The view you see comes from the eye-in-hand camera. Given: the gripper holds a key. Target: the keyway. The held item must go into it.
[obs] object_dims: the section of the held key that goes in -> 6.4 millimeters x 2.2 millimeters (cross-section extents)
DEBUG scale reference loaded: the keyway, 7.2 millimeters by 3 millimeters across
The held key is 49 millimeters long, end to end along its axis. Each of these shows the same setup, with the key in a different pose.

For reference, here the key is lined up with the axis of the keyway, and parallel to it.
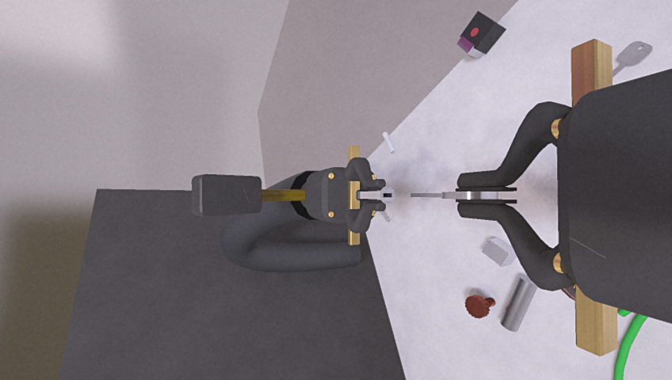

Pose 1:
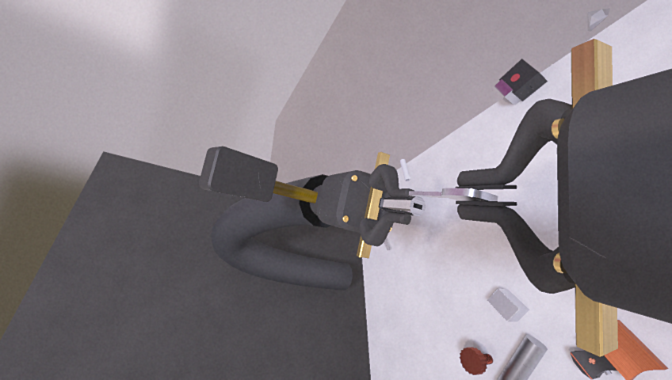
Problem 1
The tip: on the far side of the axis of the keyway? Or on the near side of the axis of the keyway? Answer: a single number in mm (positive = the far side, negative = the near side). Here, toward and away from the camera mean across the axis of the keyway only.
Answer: -8.8
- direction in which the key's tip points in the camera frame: [-0.42, -0.01, 0.91]

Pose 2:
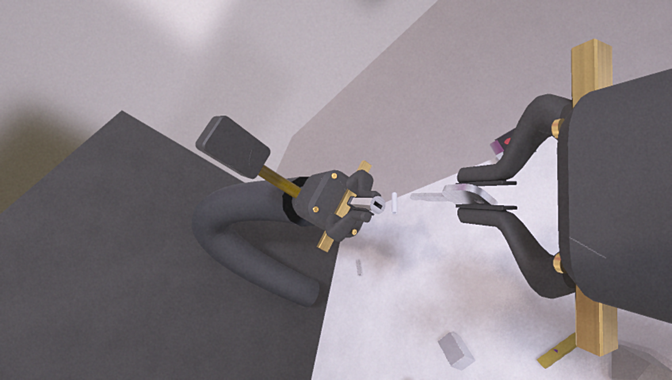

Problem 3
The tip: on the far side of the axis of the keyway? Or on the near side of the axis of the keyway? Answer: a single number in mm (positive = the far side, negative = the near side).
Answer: 6.4
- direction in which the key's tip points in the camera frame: [-0.39, 0.02, 0.92]

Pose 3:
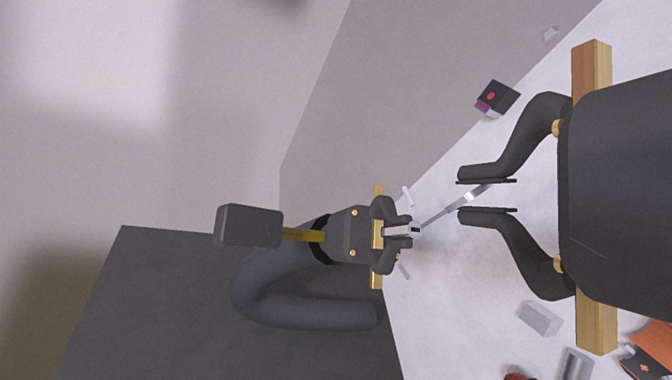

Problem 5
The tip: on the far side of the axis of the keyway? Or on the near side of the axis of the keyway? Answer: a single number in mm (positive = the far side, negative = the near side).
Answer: -8.1
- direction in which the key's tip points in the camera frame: [-0.25, 0.47, 0.85]
